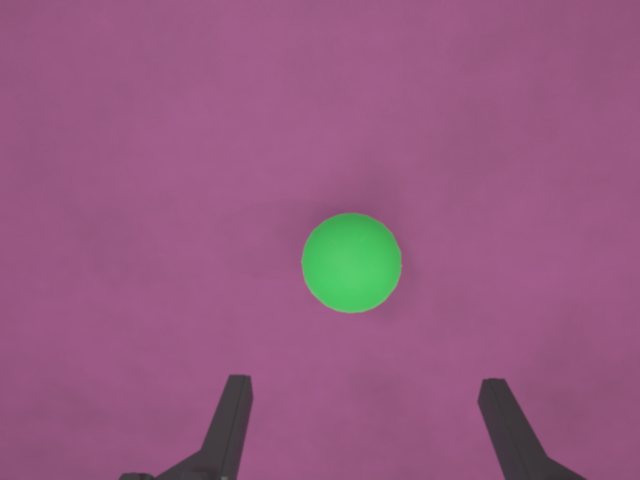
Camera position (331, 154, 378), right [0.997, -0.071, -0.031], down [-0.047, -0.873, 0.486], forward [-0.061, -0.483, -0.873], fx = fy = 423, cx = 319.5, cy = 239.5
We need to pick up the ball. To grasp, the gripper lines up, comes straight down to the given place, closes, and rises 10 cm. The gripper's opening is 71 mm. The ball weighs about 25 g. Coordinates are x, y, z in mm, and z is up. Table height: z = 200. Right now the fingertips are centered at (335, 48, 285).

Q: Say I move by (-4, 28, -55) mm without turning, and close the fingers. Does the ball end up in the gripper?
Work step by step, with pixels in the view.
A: Open fingertips: (256, 228) and (435, 229)
Their height above the table: 30 mm
Way in: clear.
The fingers overlap it by 6 mm from their tips.
They meet a corner or a slope.
That's too steep for friction to hold.
Answer: No.

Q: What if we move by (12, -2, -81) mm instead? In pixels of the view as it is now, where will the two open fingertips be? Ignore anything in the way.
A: (305, 257) and (453, 258)

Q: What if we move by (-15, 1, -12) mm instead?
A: (213, 357) and (422, 360)

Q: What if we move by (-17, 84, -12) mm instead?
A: (144, 110) and (431, 109)
